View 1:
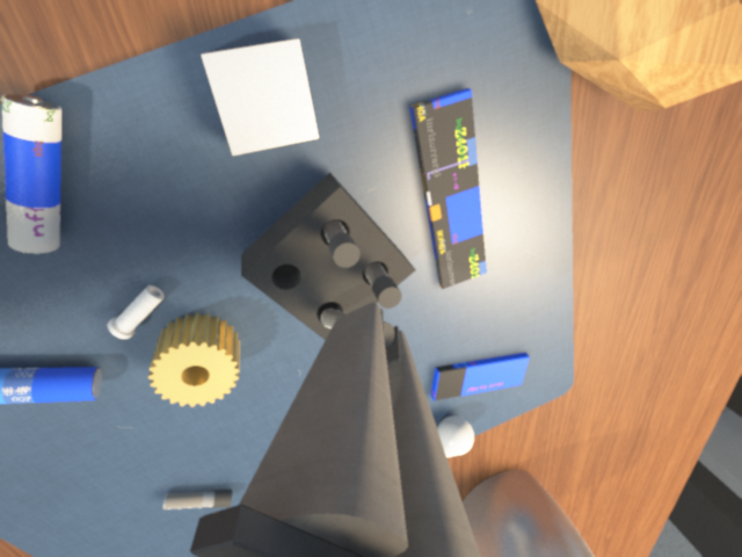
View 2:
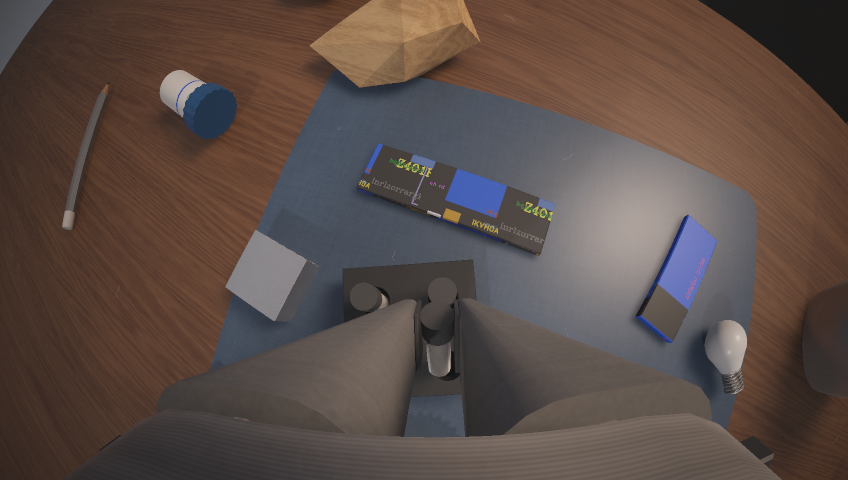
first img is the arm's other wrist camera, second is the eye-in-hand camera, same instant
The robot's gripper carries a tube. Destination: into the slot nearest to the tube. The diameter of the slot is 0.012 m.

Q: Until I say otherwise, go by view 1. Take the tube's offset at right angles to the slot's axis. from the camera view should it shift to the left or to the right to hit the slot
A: to the right
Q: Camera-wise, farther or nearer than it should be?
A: Nearer
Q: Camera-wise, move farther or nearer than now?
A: Farther
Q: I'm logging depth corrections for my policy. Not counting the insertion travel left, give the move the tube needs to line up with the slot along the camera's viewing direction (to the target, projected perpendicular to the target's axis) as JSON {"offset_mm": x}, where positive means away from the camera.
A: {"offset_mm": 2.8}
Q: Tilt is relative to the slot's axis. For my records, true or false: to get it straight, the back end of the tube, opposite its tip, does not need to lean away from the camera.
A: False
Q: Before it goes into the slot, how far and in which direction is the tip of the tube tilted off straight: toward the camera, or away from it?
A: 13° away from the camera
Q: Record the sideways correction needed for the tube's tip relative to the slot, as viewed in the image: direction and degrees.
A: Right, 28°
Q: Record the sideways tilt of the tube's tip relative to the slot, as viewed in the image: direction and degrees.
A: Left, 28°
